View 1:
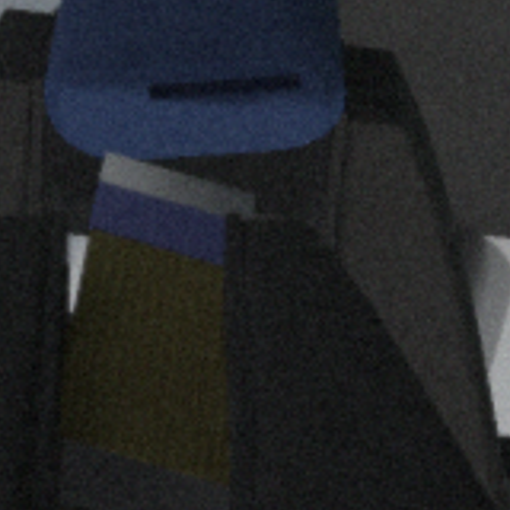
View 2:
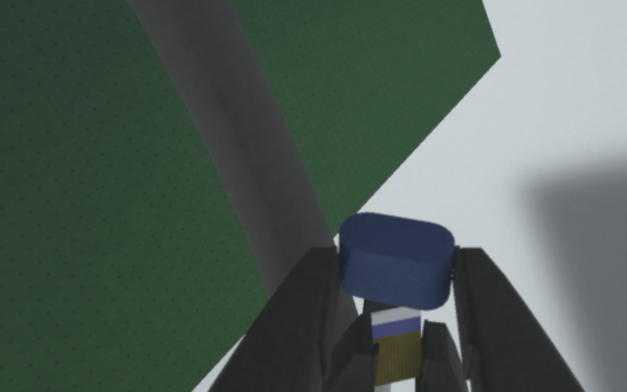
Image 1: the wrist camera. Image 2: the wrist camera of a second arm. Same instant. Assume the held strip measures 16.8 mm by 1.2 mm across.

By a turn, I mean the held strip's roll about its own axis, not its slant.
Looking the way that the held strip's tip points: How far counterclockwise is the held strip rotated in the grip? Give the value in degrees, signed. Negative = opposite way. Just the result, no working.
-14
